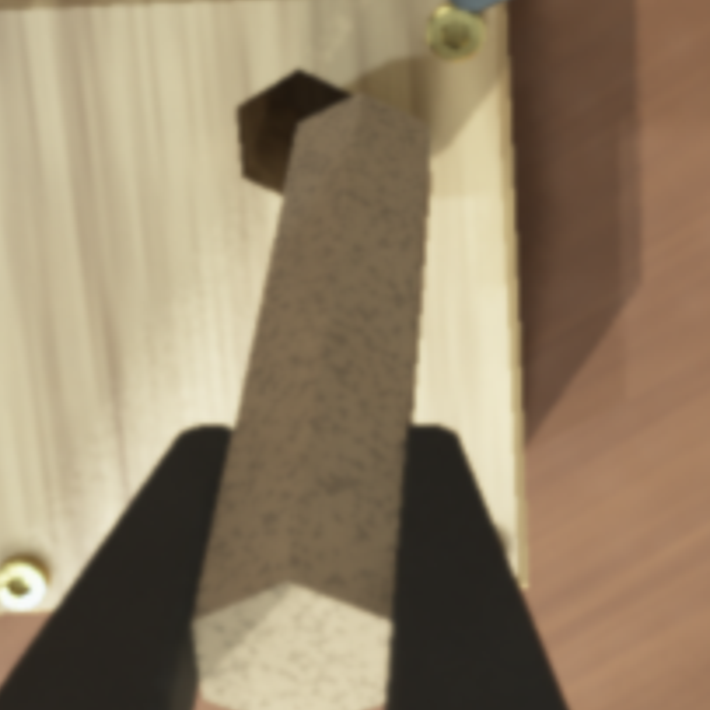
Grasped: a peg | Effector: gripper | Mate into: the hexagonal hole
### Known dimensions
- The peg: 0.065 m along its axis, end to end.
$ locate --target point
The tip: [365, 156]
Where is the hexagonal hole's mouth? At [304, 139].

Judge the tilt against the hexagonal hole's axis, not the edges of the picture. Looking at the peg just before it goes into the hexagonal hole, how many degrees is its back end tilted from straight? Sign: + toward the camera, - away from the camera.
-14°
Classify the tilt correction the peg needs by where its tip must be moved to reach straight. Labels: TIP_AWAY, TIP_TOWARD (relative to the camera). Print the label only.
TIP_AWAY
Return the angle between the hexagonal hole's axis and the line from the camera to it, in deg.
20 degrees
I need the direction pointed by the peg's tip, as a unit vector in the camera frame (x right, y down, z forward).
[0.00, -0.49, 0.87]
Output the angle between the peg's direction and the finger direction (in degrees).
0 degrees
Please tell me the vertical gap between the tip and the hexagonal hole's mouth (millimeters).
4 mm
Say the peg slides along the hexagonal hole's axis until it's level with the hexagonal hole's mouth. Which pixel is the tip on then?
[367, 143]
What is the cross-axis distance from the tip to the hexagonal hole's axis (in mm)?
7 mm
